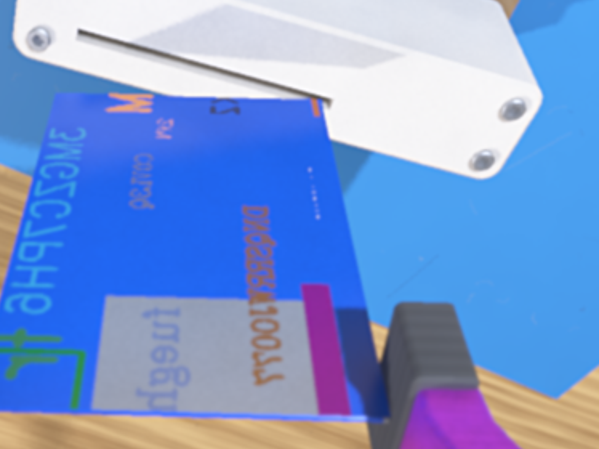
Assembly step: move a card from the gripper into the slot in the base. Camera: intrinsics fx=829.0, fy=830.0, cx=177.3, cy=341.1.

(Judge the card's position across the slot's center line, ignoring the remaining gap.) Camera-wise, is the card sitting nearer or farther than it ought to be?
farther
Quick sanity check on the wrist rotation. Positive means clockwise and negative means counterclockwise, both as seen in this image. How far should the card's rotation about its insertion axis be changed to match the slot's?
13°
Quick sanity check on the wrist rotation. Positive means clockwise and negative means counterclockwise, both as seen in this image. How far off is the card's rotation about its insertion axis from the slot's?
-13°
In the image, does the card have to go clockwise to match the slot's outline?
Yes.
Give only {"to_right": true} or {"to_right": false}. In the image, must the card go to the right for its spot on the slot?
{"to_right": true}
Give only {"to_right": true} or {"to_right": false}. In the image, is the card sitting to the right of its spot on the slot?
{"to_right": false}
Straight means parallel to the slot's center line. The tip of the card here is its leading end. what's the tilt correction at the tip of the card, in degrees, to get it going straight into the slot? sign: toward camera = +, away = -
+2°
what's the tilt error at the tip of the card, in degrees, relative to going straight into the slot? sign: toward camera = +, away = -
-2°
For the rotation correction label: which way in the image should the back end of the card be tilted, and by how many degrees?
Left, 3°
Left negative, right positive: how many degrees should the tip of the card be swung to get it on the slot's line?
3°
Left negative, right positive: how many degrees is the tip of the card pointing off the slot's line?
-3°
